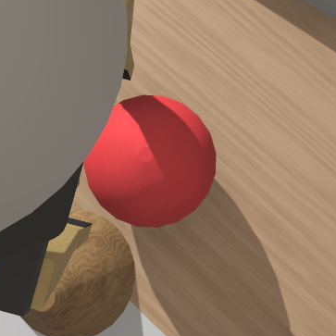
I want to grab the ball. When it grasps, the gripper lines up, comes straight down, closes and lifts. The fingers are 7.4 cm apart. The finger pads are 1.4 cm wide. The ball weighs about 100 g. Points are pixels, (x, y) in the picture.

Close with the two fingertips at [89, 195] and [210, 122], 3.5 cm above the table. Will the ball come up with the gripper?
Yes
